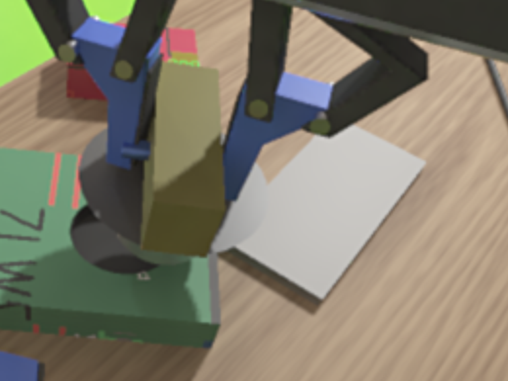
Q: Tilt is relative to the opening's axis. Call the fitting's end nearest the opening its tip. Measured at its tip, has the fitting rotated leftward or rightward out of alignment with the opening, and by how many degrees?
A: Leftward, 2°
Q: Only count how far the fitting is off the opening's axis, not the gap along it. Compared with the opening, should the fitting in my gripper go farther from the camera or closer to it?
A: It should go farther from the camera.
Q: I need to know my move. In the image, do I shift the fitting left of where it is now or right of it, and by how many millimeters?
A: Left of it, 11.5 mm
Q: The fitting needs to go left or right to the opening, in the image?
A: Left
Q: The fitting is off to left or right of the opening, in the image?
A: Right
